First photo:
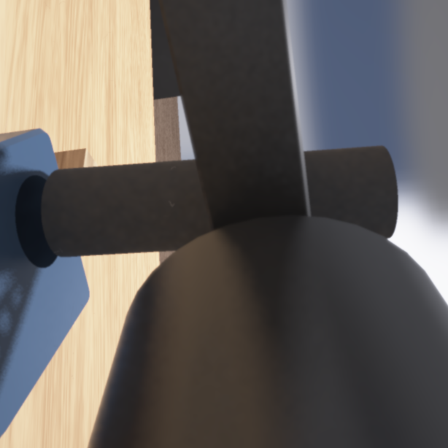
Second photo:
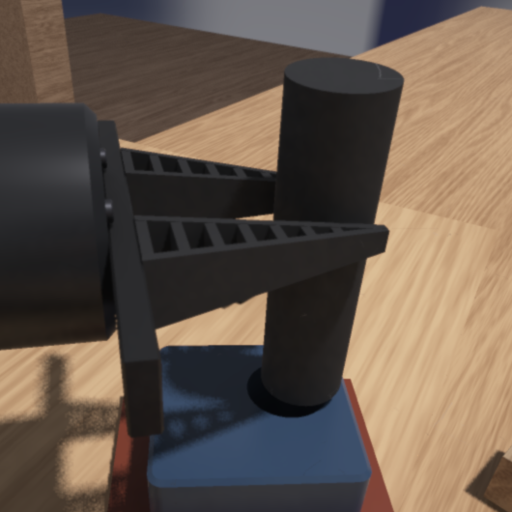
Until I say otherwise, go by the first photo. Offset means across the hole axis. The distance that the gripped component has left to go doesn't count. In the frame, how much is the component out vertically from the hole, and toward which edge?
1.6 mm, toward the top edge

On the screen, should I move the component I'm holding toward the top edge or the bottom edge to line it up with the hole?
bottom

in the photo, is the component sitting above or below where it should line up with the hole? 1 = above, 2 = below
1

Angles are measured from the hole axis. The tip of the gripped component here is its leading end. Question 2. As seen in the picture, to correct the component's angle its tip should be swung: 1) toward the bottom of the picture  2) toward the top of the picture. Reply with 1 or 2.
1

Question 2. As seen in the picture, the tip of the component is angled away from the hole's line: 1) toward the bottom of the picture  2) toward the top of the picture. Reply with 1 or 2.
2

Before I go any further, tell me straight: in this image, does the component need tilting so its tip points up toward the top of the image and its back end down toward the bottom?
No

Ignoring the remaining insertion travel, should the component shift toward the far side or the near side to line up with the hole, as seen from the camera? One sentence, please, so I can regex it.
It should shift toward the near side.

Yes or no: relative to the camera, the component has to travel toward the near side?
Yes
